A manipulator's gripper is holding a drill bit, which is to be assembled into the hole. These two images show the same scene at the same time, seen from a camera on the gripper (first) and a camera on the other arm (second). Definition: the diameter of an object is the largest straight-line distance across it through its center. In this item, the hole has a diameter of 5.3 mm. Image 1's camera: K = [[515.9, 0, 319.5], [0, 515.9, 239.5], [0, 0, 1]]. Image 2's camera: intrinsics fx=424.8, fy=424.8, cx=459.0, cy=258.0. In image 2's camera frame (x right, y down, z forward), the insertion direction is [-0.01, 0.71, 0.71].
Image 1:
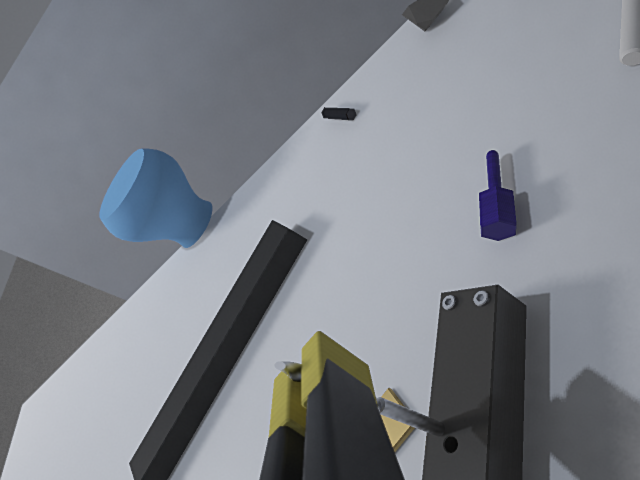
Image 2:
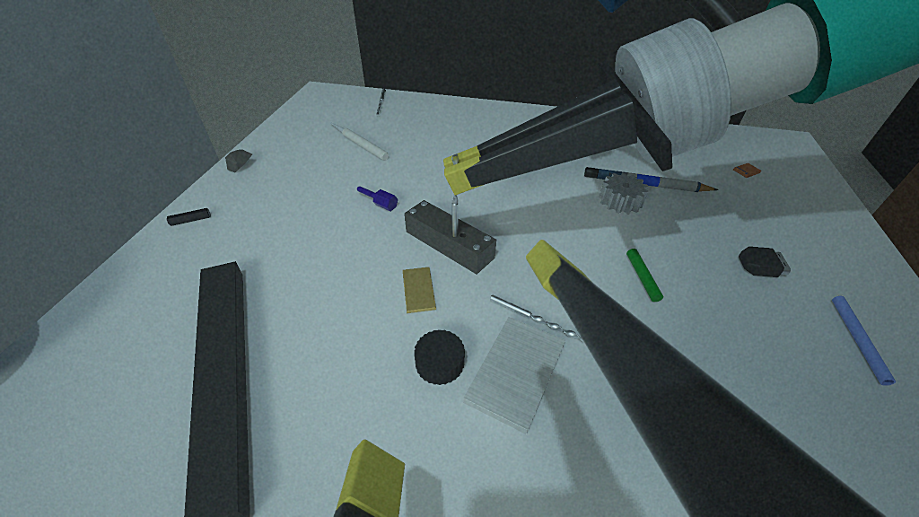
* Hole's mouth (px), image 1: [450, 444]
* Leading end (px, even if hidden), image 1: [439, 429]
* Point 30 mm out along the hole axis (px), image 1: [394, 423]
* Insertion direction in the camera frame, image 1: [0.71, 0.43, 0.56]
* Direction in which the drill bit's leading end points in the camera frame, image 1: [0.71, 0.43, 0.56]
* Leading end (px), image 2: [454, 235]
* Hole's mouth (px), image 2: [463, 235]
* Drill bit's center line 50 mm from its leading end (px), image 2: [455, 183]
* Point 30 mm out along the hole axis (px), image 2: [463, 205]
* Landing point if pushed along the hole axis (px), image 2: [454, 235]
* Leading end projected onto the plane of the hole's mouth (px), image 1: [439, 429]
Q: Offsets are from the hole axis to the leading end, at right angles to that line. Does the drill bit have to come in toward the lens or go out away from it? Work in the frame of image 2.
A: out
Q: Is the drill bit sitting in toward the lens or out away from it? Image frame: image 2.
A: in
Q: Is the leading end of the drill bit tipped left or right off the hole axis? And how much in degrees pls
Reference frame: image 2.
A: 0°
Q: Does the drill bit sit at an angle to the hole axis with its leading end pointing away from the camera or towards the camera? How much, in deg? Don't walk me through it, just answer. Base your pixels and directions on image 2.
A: 0°
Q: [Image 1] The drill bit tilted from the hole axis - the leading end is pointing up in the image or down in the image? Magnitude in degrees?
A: 0°
